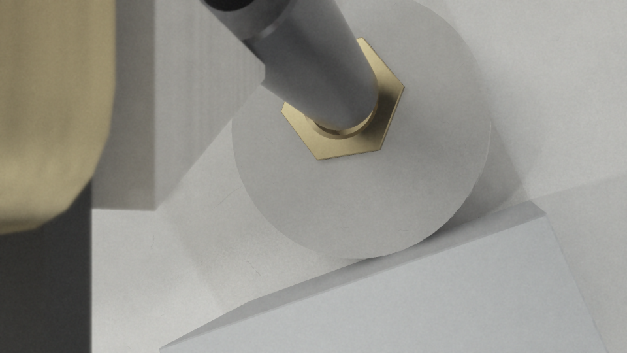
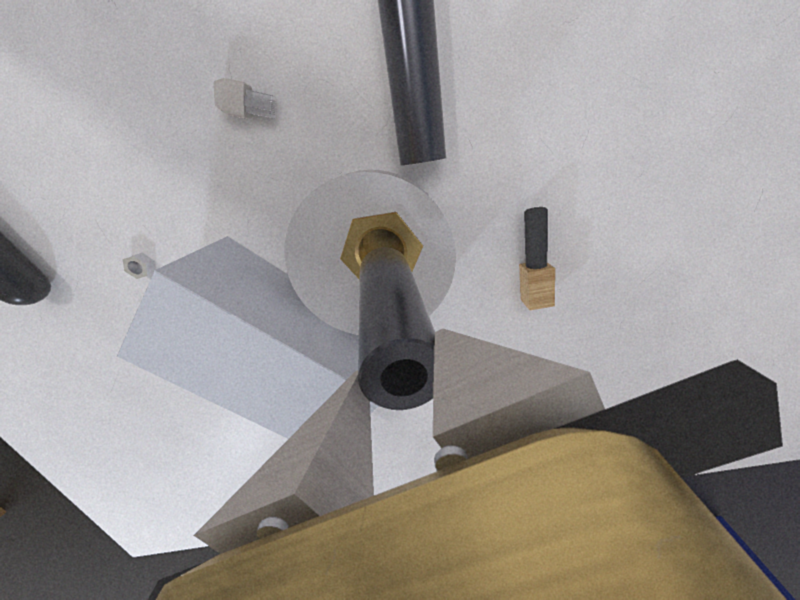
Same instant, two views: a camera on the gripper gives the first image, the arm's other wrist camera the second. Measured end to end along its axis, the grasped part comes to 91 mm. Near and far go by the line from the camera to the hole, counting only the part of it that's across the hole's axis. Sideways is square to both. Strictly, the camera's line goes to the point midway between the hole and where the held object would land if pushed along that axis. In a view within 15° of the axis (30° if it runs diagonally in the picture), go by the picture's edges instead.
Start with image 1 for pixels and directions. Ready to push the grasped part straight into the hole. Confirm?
Not yet. Tilt the grasped part's tail end 6 degrees down in the image, pivoting on its tip. Move the grasped part 3 mm down in the image and 5 mm away from the camera. Then slide it straight in.
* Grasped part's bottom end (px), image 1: (339, 92)
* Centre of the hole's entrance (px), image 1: (339, 99)
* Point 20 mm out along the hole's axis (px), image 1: (322, 91)
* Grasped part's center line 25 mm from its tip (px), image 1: (322, 72)
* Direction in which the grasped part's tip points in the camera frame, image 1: [0.27, 0.09, 0.96]
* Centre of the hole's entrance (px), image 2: (381, 252)
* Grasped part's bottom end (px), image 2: (384, 271)
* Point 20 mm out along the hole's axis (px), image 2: (379, 263)
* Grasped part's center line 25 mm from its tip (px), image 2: (388, 289)
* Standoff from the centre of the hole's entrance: 18 mm
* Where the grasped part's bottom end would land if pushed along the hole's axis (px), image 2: (386, 261)
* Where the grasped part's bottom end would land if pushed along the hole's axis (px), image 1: (353, 99)

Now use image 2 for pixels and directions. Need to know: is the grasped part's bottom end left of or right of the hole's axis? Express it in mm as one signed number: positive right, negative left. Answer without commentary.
4

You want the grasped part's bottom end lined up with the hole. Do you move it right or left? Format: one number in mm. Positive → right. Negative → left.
-4
